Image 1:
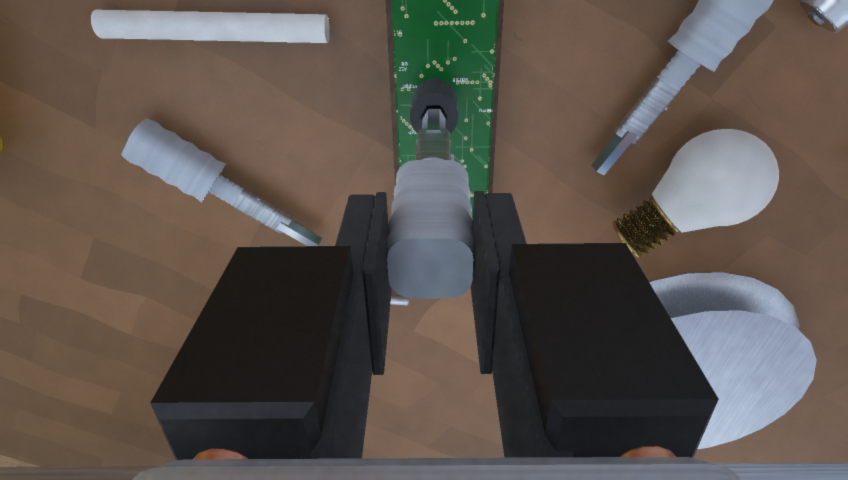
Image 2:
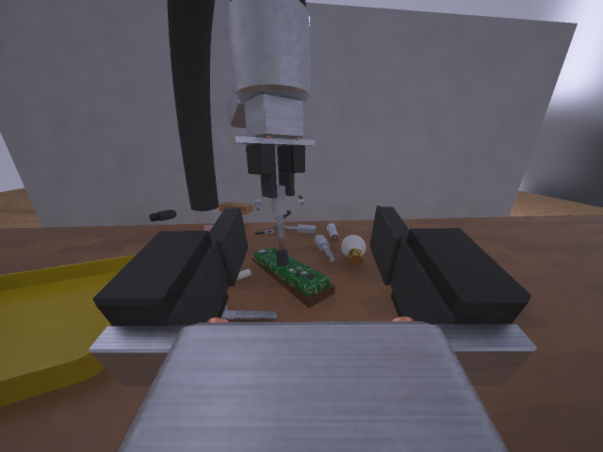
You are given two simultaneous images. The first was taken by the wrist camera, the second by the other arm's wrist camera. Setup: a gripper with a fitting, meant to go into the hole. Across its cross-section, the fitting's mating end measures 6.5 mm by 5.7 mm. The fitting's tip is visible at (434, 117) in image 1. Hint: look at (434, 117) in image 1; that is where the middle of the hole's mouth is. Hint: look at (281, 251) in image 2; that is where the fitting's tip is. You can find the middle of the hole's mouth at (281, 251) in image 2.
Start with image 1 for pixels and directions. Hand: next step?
It's lined up and straight, so slide it straight in.
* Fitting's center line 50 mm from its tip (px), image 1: (431, 200)
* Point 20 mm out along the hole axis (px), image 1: (433, 143)
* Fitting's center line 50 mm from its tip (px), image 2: (278, 208)
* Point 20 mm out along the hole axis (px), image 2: (280, 235)
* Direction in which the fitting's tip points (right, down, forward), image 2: [0.03, 0.95, 0.30]
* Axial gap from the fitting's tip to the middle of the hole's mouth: 0.6 mm
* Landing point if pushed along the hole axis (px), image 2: (281, 251)
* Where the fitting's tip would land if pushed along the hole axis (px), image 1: (434, 117)
